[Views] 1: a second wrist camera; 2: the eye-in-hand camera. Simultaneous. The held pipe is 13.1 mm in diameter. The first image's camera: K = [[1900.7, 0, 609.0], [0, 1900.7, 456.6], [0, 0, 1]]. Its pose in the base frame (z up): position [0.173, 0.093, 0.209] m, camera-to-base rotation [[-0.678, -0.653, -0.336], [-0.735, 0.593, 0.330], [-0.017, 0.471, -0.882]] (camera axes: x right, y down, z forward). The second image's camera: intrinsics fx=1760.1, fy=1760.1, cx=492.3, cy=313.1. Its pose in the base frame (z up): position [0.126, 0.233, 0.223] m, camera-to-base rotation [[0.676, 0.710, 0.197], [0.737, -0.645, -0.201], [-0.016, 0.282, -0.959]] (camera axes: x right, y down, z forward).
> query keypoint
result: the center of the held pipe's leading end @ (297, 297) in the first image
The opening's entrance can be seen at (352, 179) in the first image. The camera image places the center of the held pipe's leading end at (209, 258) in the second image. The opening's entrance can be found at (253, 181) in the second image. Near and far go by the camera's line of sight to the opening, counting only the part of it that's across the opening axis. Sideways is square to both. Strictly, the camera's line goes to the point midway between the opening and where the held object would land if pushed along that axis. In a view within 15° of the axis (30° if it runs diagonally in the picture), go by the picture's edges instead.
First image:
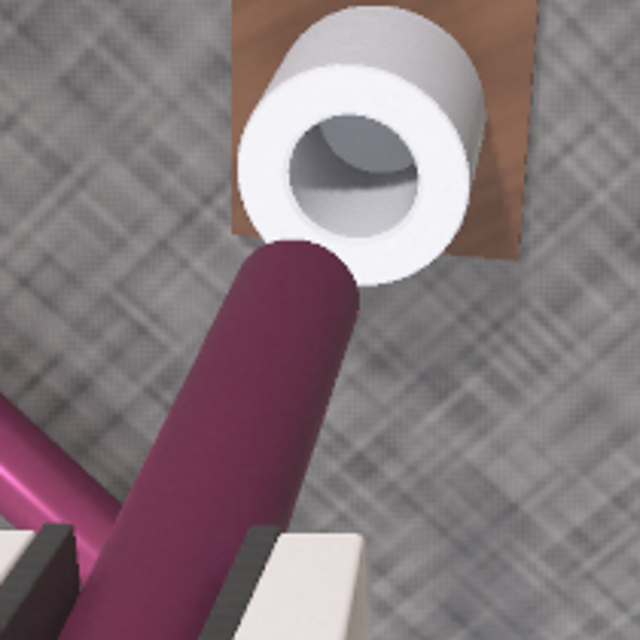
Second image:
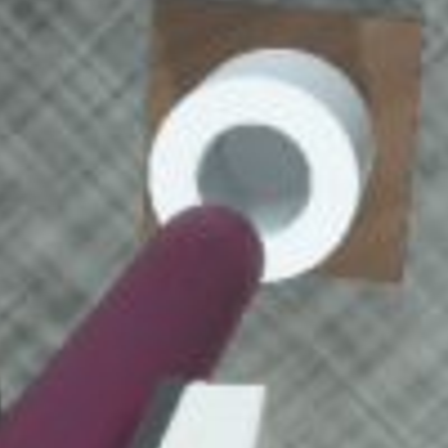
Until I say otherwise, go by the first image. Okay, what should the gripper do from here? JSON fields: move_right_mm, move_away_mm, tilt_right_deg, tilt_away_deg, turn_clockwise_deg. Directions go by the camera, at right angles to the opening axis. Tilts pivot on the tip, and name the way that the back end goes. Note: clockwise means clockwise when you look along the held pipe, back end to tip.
{"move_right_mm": 0.9, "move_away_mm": 0.6, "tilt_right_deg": 0, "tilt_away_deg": 0, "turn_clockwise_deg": 0}
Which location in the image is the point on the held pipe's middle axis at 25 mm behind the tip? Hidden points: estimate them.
(253, 404)
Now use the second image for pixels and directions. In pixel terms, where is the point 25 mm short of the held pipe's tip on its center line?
(167, 321)
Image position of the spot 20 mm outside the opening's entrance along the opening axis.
(229, 214)
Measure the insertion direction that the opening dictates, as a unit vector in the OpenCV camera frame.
[0.02, -0.28, 0.96]
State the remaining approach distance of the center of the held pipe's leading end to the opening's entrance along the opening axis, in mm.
38 mm
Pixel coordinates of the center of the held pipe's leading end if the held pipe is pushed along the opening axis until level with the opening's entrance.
(257, 187)
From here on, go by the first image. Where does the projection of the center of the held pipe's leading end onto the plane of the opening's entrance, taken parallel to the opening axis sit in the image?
(347, 172)
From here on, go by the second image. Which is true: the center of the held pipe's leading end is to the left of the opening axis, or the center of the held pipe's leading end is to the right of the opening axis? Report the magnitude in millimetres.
1 mm right
